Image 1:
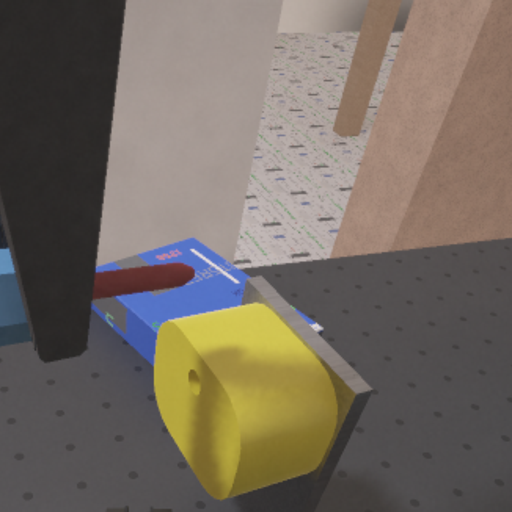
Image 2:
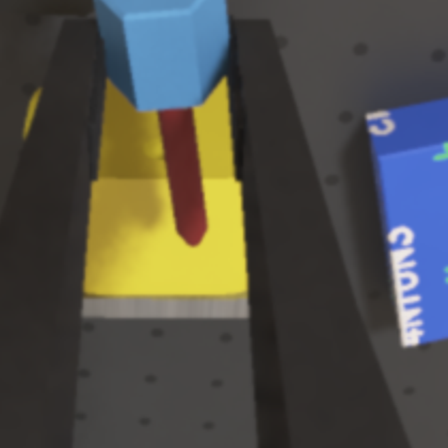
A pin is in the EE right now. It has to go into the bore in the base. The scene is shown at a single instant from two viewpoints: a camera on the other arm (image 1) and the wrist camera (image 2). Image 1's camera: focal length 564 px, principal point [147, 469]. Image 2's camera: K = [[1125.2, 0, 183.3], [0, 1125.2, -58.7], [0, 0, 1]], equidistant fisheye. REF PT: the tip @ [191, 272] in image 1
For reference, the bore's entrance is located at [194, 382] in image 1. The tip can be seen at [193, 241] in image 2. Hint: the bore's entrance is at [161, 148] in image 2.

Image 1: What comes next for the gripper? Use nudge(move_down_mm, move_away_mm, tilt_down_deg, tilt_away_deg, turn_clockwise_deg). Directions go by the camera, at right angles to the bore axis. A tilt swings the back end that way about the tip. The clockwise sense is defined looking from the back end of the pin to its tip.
nudge(23.2, 12.8, 1, 9, 0)
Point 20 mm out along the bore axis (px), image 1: [115, 401]
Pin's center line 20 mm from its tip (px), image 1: [105, 284]
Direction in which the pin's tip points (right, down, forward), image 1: [0.85, -0.27, 0.45]
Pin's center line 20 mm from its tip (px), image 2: [179, 139]
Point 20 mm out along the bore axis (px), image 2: [161, 44]
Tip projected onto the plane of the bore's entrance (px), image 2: [193, 250]
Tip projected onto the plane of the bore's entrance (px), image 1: [199, 271]
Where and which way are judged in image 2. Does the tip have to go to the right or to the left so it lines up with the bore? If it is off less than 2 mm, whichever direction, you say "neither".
Left
